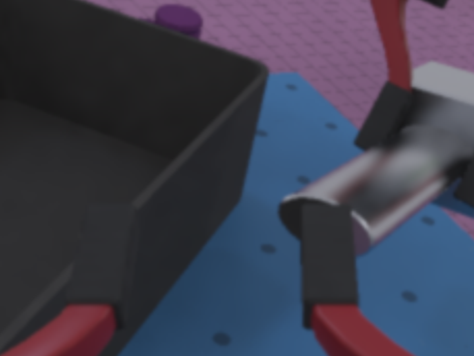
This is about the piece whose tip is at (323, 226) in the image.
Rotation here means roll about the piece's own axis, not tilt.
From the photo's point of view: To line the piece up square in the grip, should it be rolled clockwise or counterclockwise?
Clockwise
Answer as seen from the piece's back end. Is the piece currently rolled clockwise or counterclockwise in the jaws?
Clockwise
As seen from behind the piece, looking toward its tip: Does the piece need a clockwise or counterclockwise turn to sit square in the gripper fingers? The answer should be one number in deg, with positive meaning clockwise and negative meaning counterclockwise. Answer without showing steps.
-8.9
